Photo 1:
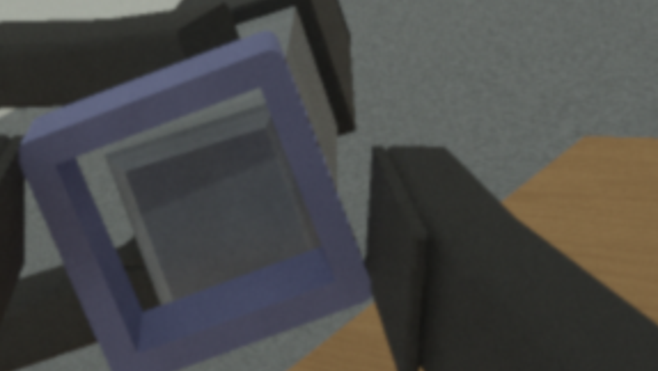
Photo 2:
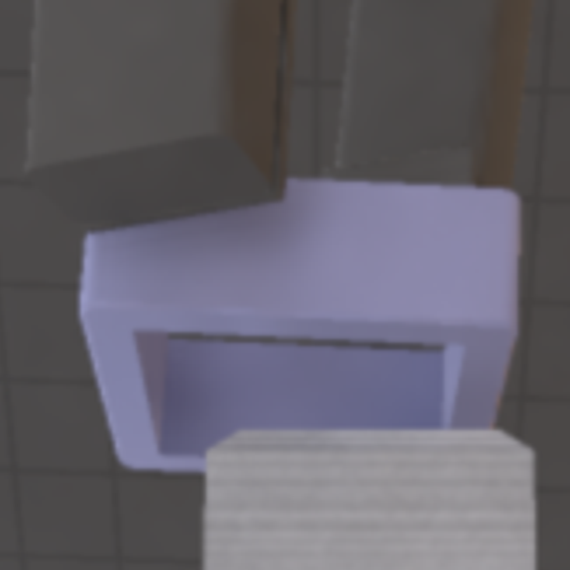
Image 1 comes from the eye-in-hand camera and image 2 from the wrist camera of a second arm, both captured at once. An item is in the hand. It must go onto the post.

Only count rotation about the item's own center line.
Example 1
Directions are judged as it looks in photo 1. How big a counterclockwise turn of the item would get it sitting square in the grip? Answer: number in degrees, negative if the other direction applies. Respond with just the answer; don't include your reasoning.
-23
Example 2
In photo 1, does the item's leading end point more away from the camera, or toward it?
Away
